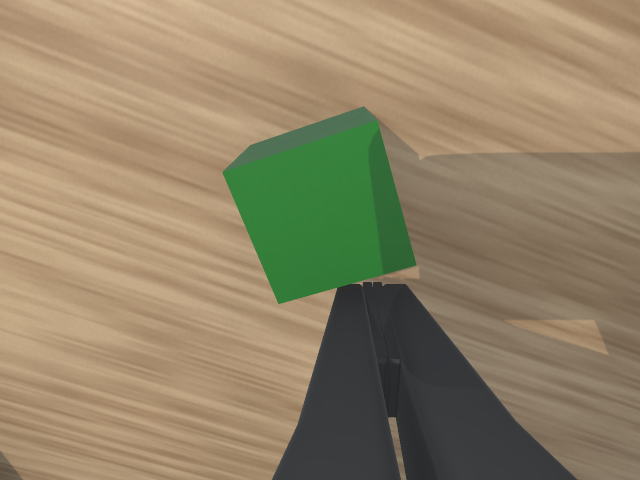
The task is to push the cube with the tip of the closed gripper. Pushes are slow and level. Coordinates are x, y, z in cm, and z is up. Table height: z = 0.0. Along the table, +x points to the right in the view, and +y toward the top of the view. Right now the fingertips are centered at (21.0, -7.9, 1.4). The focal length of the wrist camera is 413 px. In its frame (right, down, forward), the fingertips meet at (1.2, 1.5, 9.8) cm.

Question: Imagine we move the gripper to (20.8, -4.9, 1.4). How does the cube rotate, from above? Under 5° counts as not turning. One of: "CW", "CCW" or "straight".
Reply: CCW

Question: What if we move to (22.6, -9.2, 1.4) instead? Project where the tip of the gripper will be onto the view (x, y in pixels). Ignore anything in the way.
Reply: (431, 351)
